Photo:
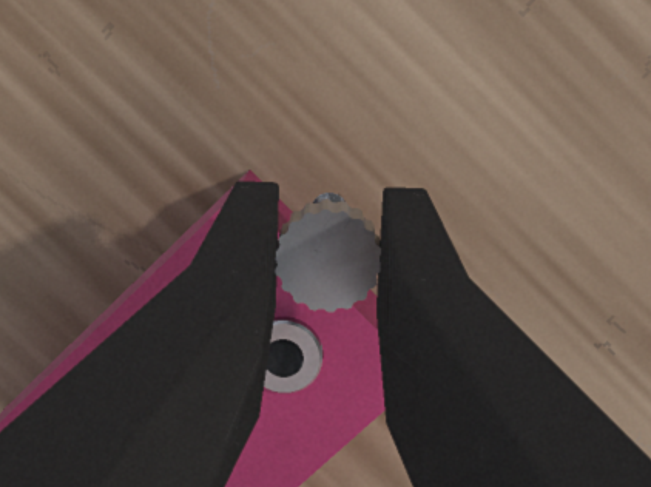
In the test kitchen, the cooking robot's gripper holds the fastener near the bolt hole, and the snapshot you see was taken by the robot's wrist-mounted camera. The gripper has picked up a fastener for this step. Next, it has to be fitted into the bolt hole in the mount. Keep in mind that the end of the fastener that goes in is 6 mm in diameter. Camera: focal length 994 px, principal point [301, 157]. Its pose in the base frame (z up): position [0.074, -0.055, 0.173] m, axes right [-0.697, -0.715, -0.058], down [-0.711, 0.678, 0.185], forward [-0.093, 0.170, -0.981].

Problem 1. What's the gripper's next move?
Swing the fastener's rear end 2° nearer to the camera, pivoting on its tip. Shift the fastener 0.3 cm to the left and 2.6 cm further from the camera. Then guide it straight in.

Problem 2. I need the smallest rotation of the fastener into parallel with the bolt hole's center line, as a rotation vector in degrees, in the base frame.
[1, 3, 0]

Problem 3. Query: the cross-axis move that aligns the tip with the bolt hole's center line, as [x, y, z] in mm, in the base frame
[-12.8, 22.7, 0.0]

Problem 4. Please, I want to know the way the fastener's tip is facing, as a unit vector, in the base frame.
[0.05, -0.01, -1.00]

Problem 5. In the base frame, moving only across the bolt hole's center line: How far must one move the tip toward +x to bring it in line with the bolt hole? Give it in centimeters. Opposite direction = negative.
-1.3

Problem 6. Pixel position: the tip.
[329, 209]

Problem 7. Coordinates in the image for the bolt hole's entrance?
[283, 358]

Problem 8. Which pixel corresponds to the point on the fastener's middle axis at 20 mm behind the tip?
[328, 249]

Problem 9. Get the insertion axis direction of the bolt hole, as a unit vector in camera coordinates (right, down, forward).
[0.06, -0.19, 0.98]

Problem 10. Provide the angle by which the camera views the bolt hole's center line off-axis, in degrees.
23°

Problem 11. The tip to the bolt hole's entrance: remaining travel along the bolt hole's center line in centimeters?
0.0 cm

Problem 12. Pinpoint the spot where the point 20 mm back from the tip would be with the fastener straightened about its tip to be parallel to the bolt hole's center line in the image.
[324, 244]

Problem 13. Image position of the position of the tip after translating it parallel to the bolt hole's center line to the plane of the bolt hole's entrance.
[329, 209]
